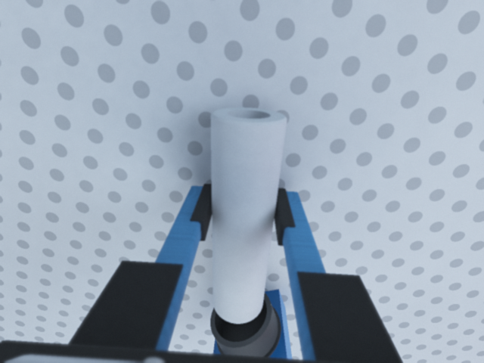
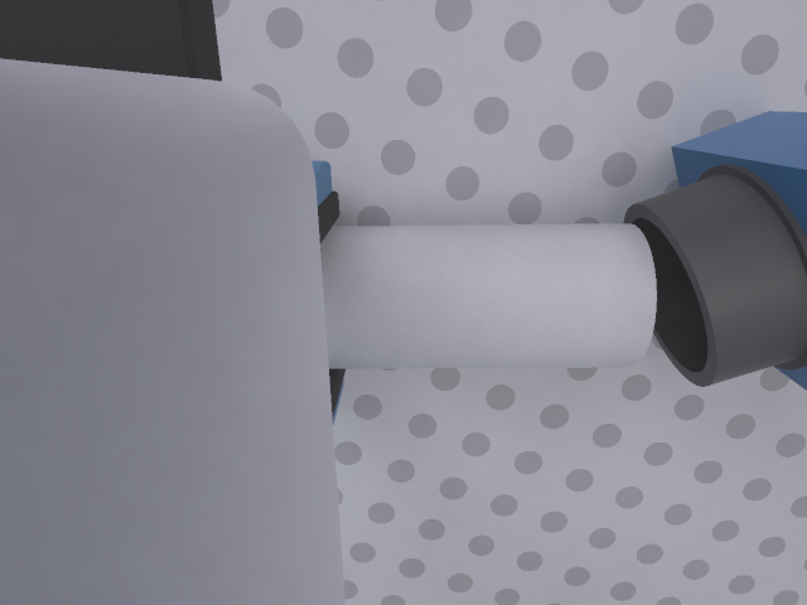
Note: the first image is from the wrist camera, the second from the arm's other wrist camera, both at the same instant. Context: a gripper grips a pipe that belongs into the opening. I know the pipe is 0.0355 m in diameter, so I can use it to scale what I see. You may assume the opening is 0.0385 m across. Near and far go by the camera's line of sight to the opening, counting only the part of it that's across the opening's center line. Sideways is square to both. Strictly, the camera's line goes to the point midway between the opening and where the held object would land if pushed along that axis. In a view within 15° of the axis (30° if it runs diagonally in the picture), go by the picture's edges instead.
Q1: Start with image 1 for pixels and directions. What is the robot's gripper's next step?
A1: Swing the pipe's tail end 18 degrees left and 8 degrees away from the camera, pivoting on its tip. Move the pipe 2.6 mm left and 5.2 mm toward the camera. Then guide it straight in.

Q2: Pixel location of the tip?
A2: (238, 299)

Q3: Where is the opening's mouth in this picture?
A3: (240, 312)

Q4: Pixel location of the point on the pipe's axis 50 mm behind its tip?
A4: (241, 245)

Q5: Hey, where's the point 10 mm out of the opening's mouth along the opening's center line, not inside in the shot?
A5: (236, 304)

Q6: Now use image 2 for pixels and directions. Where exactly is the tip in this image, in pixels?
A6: (625, 295)

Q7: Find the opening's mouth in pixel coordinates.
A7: (664, 294)

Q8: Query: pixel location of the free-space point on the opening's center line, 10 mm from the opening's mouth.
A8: (622, 308)

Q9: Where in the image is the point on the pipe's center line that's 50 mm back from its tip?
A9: (423, 297)

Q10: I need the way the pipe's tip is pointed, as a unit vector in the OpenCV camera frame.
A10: [1.00, -0.01, -0.03]

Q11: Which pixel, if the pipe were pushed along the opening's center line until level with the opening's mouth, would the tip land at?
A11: (653, 286)

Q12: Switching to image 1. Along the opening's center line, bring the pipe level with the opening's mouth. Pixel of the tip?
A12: (240, 305)
